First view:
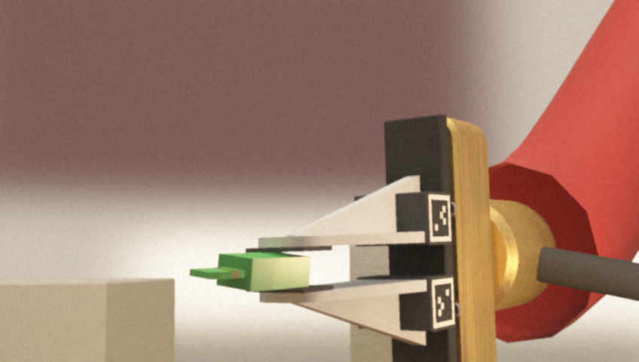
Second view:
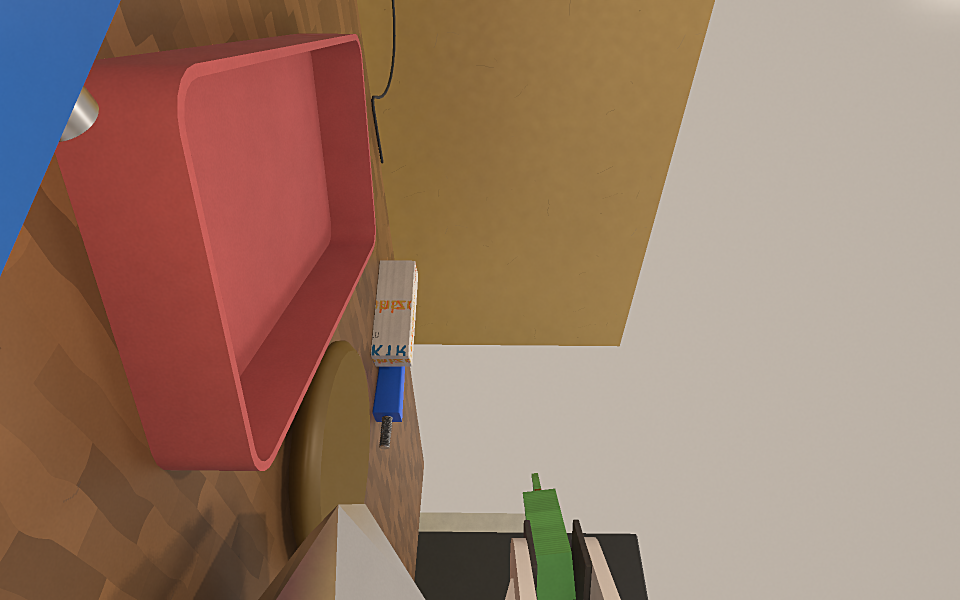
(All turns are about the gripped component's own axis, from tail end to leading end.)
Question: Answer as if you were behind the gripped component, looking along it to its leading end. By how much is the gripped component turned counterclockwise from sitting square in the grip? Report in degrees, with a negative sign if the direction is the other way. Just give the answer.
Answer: 7

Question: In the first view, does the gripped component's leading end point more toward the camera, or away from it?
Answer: Toward

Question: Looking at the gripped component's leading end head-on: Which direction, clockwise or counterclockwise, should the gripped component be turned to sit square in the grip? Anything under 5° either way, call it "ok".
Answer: Counterclockwise

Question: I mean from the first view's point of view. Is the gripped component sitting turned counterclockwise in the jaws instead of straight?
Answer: No
